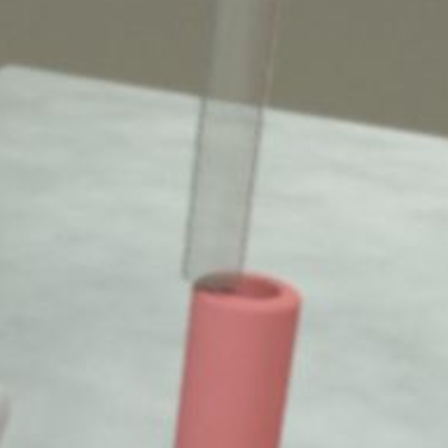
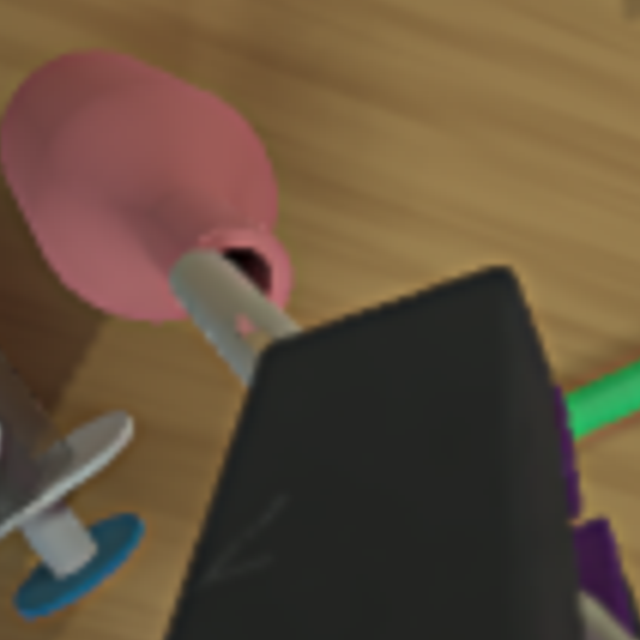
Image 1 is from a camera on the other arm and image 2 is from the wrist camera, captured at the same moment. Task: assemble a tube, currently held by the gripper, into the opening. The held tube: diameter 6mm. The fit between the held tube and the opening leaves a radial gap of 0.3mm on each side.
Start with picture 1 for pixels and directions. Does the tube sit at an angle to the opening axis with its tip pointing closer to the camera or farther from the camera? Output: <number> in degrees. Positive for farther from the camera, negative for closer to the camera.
0

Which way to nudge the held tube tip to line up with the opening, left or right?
right
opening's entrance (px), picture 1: (247, 288)
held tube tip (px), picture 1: (211, 278)
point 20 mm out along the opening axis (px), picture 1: (275, 79)
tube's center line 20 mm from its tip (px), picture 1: (237, 67)
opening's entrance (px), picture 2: (238, 280)
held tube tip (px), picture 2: (201, 280)
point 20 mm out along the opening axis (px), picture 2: (278, 318)
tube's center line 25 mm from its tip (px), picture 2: (248, 330)
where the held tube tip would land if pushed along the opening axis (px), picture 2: (200, 279)
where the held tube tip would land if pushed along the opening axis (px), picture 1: (211, 284)

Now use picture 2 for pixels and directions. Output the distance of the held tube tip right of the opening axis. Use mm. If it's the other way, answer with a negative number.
-3.6

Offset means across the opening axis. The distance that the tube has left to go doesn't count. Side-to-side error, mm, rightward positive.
-3.6 mm
